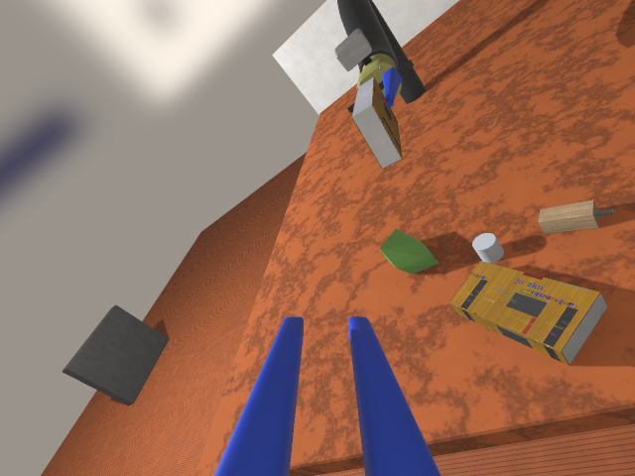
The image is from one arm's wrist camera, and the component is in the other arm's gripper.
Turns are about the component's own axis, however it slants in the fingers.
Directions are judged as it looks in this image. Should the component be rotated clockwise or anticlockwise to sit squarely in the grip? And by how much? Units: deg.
anticlockwise, 5°
